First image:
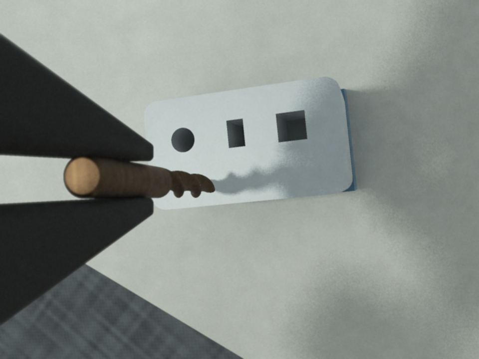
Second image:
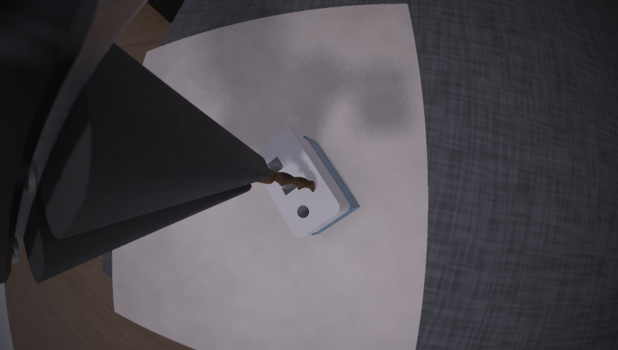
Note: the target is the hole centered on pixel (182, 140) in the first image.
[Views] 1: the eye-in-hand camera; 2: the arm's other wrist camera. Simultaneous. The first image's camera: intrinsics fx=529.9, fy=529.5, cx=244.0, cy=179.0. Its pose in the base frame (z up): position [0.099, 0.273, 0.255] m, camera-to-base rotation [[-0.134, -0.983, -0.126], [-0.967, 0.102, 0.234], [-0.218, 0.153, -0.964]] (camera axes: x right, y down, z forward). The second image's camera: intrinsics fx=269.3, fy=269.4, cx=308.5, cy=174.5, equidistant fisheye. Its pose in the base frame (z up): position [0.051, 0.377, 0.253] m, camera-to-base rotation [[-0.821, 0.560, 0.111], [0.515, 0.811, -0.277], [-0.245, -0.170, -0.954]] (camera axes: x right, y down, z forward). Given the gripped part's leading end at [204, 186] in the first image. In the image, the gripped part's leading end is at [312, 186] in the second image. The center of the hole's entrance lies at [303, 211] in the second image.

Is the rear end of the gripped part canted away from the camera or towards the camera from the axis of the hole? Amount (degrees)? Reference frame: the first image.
4.3° towards

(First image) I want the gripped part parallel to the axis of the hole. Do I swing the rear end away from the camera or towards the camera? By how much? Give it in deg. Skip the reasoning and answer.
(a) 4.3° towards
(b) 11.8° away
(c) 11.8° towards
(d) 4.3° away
d

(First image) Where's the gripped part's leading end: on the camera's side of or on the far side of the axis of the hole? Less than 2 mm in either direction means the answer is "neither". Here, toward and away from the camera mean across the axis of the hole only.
camera's side

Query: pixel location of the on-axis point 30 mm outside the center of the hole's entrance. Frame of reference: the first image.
[151, 133]

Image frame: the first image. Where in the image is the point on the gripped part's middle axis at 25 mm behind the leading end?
[186, 184]

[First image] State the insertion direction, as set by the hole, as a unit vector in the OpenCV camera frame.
[0.24, 0.00, 0.97]

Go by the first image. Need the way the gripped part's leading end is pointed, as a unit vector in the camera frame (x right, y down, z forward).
[0.16, 0.03, 0.99]

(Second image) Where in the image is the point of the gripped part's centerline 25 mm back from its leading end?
[295, 182]

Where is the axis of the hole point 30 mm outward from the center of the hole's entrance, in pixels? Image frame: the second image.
[284, 213]

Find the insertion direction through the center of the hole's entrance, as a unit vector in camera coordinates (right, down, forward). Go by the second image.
[0.37, 0.08, 0.93]

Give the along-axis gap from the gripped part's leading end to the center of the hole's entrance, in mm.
8

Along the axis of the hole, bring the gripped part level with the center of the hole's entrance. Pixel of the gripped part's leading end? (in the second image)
[316, 186]

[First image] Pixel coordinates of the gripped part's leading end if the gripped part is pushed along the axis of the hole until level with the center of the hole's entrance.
[210, 186]
